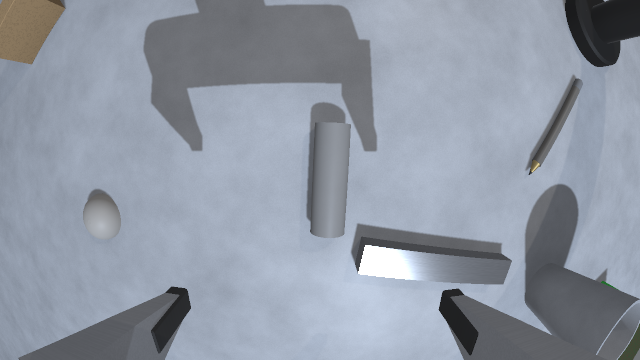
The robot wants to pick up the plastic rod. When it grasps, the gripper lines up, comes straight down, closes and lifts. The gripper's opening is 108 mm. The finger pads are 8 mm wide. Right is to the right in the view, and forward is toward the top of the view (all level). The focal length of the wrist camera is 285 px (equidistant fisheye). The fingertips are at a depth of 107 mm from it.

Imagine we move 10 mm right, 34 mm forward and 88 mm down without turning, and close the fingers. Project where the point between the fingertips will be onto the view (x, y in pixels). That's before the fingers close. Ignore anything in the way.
(330, 187)

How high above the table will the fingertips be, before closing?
12 mm

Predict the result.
It's held firmly, and lifts cleanly.
